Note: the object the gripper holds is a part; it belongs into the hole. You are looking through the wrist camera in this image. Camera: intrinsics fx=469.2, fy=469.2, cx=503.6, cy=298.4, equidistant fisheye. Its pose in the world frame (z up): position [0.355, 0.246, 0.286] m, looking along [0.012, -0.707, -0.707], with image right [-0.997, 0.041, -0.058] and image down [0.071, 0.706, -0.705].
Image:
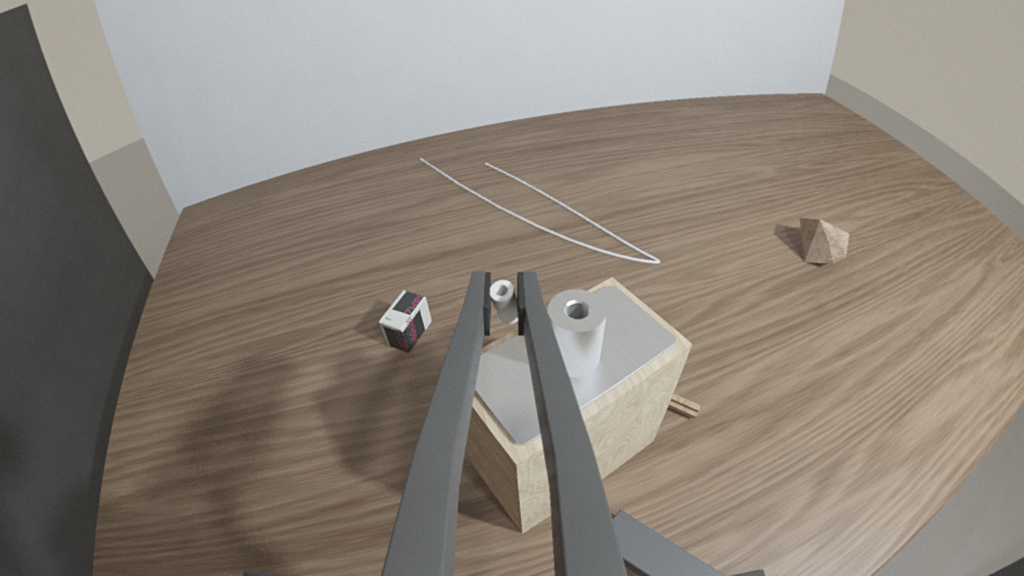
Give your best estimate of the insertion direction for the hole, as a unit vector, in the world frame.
[0.00, 0.00, -1.00]
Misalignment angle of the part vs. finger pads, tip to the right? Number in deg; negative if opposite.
+10
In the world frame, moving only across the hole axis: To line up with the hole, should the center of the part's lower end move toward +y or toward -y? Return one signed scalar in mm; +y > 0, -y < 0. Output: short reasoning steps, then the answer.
Move to the right ≈ 28.5 mm, along [-0.99, 0.10, 0.00]
Move away from the viewer ≈ 8.9 mm, along [-0.10, -0.99, 0.00]
y: 28.5 × 0.1 + 8.9 × -0.99 = -6.0 mm
So: -6.0
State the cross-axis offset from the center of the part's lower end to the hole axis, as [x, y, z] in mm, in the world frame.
[-29.3, -5.9, 0.0]
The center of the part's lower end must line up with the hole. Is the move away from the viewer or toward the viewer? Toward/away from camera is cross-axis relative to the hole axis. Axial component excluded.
away
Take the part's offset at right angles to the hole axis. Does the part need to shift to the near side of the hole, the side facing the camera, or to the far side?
far
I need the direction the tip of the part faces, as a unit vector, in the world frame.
[-0.13, -0.23, -0.97]
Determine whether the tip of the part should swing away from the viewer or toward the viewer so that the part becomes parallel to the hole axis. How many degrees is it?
14° toward
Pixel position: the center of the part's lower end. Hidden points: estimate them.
x=509, y=314
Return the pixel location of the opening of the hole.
x=577, y=309
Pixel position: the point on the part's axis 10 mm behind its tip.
x=505, y=301
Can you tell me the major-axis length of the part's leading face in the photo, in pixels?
23
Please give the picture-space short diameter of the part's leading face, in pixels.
19
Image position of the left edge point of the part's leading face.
x=498, y=314
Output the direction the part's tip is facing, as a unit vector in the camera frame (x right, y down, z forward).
[0.17, 0.51, 0.84]
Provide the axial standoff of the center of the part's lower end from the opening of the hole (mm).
6.7
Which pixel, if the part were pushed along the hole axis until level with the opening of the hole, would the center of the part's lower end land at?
x=510, y=324
